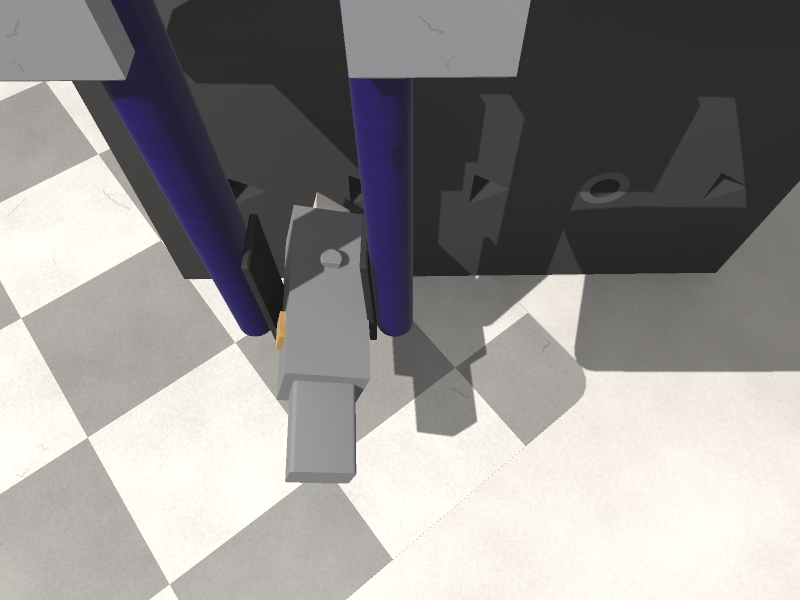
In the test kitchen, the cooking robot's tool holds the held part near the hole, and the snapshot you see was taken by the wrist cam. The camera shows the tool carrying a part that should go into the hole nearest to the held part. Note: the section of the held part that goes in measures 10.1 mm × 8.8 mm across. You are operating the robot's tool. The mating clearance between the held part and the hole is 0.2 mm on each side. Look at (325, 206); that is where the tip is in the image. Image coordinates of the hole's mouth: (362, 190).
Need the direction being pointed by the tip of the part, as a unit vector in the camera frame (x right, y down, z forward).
[-0.05, -0.86, 0.50]
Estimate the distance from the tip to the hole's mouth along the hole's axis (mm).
5.3
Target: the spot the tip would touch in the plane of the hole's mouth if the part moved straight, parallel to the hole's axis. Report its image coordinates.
(326, 188)
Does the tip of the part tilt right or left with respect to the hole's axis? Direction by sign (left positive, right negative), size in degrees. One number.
1
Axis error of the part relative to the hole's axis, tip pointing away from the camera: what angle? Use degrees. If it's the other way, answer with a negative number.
1
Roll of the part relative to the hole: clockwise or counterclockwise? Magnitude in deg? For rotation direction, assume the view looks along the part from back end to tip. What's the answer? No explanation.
15° clockwise
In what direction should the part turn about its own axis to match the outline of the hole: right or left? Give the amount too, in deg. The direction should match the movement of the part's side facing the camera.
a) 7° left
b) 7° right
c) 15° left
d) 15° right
c
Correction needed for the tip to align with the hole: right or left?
right
